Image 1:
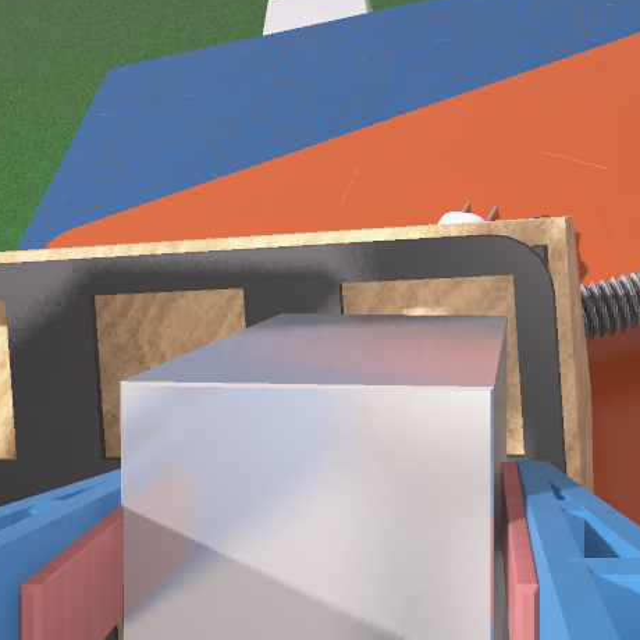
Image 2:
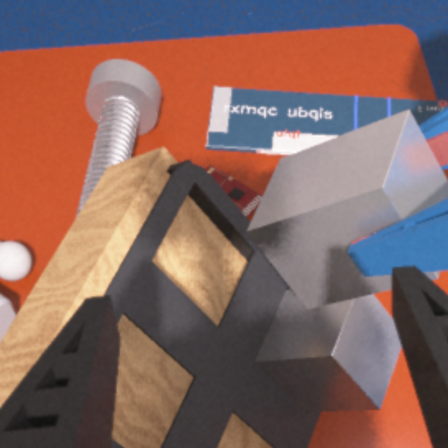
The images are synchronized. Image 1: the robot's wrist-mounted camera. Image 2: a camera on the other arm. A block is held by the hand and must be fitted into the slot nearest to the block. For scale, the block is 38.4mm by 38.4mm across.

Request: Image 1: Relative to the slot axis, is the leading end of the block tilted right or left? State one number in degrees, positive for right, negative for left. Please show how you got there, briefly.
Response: Leading end at [393, 427]
50 mm back along its center line: [311, 562]
If it were straight, that would be at [260, 562]
The difference has a component of 49.5 px right
At about 9.0 px/mm, that's 49.5 / 9.0 = 5.5 mm
Its tail end leans asin(5.5 / 50) = 6° that way, so its leading end points left
=> -6
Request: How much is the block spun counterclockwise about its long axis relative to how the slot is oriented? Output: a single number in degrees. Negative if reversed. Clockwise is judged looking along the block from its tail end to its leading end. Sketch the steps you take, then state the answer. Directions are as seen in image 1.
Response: Across its leading end, its midline runs from [282, 425] to [507, 429]
Matched to the slot, that would run from [282, 432] to [507, 422]
So it's rolled about 4° clockwise
=> -4
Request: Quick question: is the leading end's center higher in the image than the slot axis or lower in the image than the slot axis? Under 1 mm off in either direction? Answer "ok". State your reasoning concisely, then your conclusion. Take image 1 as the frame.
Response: Leading end at [393, 427], slot at [430, 368]
Gap along the axis ≈ 41.2 mm
Pushed straight in, it lands at [445, 375]
Its miss has a component of 6.1 px down in the image
Scale that way ≈ 4.49 px/mm
Offset = 6.1 / 4.49 = 1.4 mm
=> Lower
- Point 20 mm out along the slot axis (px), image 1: [406, 389]
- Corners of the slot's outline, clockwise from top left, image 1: [339, 283], [512, 274], [524, 456], [350, 457]
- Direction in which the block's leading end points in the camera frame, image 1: [0.07, -0.02, 1.00]
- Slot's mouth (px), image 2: [207, 255]
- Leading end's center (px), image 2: [293, 234]
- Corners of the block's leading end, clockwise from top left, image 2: [279, 158], [334, 236], [306, 309], [245, 231]
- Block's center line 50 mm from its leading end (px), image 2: [416, 196]
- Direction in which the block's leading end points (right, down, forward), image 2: [-0.81, 0.12, 0.58]
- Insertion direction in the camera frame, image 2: [-0.78, 0.03, 0.63]
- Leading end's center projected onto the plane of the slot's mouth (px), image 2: [213, 251]
